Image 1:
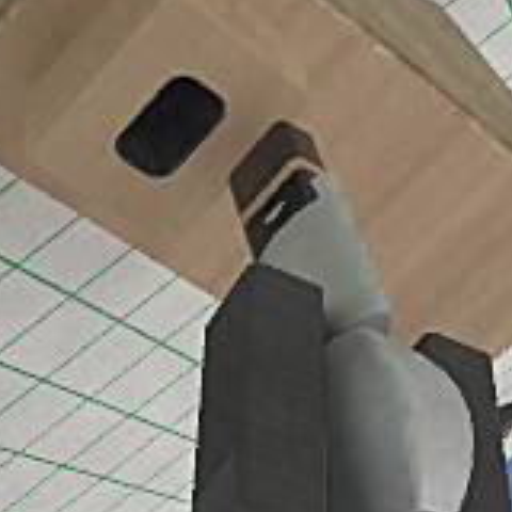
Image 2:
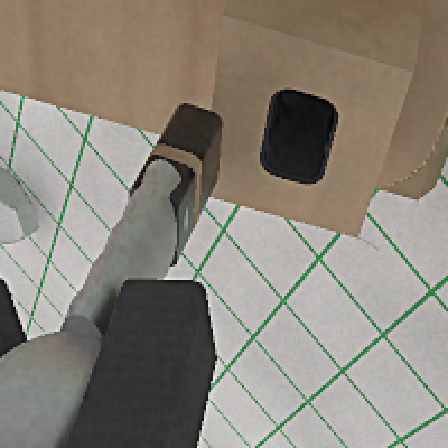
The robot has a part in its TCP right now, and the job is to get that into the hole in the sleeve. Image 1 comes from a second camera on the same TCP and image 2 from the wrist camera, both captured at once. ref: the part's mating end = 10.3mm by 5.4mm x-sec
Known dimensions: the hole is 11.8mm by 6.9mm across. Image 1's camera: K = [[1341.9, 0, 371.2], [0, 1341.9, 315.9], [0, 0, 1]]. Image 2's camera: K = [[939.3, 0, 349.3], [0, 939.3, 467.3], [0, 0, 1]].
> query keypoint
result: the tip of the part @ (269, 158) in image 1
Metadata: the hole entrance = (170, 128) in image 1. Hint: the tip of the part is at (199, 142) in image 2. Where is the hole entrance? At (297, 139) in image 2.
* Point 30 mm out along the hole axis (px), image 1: (196, 290)
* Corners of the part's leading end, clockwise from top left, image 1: (279, 116), (313, 137), (259, 198), (224, 179)
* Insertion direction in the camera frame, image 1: [-0.20, -0.61, 0.77]
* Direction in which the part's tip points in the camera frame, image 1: [-0.27, -0.66, 0.71]
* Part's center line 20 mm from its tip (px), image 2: (135, 263)
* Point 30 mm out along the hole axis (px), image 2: (243, 345)
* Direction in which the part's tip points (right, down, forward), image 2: [0.25, -0.81, 0.53]
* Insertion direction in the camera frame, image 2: [0.15, -0.85, 0.51]
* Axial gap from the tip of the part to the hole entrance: 1 mm
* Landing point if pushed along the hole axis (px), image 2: (200, 139)
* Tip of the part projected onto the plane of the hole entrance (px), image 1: (268, 155)
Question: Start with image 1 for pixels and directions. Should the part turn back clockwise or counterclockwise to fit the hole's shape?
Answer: clockwise
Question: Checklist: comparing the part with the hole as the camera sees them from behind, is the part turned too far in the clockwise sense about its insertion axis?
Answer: No
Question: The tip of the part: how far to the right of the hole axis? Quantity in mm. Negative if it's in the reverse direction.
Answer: 10
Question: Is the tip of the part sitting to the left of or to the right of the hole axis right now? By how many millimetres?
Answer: 10 mm right
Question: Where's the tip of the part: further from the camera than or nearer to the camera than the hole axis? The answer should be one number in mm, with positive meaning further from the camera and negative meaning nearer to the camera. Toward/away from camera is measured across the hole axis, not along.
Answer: 6
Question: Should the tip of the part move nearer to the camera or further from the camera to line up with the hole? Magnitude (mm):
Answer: 6 mm nearer
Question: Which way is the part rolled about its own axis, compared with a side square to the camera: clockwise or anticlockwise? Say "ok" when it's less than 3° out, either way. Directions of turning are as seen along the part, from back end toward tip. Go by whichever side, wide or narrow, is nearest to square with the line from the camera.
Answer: Anticlockwise
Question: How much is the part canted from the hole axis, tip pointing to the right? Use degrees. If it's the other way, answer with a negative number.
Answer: -4
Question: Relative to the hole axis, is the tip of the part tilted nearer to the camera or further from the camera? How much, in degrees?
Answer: 5° nearer
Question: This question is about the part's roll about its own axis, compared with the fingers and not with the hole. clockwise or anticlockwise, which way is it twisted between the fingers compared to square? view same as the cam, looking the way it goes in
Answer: clockwise
